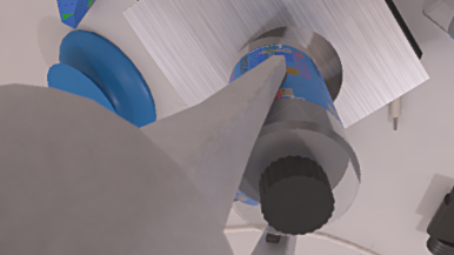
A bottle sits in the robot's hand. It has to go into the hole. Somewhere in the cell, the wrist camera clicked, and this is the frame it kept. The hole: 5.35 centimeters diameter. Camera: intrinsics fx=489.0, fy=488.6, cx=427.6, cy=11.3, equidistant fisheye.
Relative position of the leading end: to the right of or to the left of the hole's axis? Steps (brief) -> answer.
Leading end at (274, 79), hole at (291, 76)
Gap along the axis ≈ 3.1 mm
Pushed straight in, it lands at (274, 77)
Its miss has a component of 16.7 px to the left
Scale that way ≈ 1.95 px/mm
Offset = 16.7 / 1.95 = 8.6 mm
Answer: Left
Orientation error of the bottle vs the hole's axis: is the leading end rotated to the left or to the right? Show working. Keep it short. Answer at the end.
Leading end at (274, 79)
50 mm back along its center line: (281, 123)
If it were straight, that would be at (271, 127)
The difference has a component of 10.3 px to the right
At about 2.42 px/mm, that's 10.3 / 2.42 = 4.3 mm
Its rear end leans asin(4.3 / 50) = 5° that way, so its leading end points to the left
Answer: Left
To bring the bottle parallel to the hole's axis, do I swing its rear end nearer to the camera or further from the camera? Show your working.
Leading end at (274, 79)
50 mm back along its center line: (281, 123)
If it were straight, that would be at (271, 127)
The difference has a component of 4.3 px nearer to the camera
At about 2.14 px/mm, that's 4.3 / 2.14 = 2.0 mm
Its rear end leans asin(2.0 / 50) = 2° that way, so its leading end points further from the camera
Answer: Further
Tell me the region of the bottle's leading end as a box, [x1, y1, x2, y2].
[233, 39, 314, 117]
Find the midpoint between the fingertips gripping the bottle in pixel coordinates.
(288, 129)
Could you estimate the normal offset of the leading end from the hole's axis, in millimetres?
8.6 mm
